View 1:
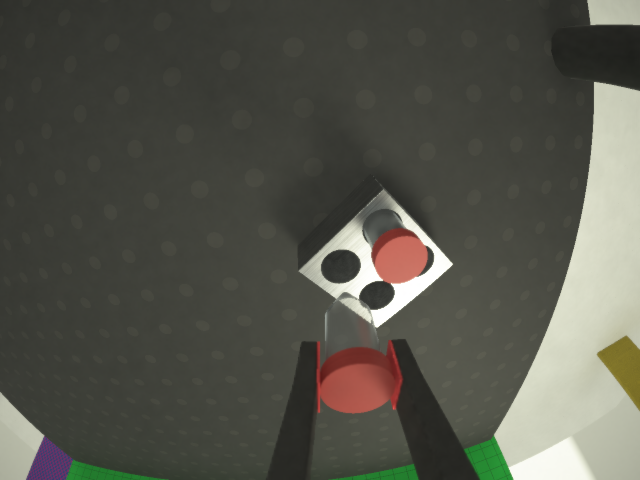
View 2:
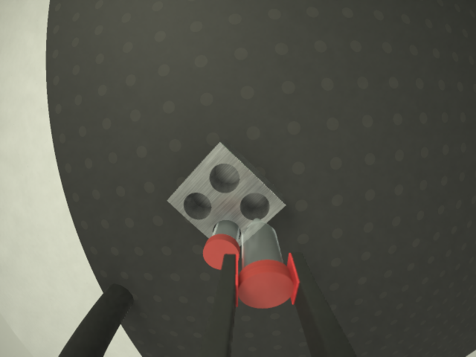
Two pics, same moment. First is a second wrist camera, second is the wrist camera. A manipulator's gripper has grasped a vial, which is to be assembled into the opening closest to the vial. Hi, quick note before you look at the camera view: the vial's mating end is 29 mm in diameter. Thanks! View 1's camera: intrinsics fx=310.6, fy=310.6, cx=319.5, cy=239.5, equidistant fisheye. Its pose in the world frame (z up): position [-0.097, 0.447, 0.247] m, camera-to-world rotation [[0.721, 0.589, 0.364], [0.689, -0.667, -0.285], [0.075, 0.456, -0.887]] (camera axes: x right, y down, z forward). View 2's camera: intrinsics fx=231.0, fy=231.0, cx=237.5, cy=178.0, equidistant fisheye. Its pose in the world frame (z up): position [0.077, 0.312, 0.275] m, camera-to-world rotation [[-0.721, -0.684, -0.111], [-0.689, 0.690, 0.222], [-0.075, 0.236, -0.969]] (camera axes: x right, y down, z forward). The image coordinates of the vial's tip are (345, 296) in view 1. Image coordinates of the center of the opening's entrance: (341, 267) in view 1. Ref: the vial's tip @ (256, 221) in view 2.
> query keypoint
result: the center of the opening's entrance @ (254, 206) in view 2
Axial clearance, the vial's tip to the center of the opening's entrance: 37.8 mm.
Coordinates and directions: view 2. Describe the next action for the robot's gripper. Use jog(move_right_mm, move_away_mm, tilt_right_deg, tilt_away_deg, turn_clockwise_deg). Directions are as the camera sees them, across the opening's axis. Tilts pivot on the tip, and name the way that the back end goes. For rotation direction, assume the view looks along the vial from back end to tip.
jog(-2.0, -0.2, -4, -7, 0)
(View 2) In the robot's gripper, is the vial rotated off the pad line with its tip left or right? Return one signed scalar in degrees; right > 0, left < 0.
0
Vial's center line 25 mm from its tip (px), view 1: (348, 317)
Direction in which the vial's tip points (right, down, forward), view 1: [0.00, -0.35, 0.94]
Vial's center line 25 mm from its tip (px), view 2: (258, 237)
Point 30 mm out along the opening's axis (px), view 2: (254, 218)
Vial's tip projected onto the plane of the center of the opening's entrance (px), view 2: (256, 207)
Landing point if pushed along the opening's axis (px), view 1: (338, 267)
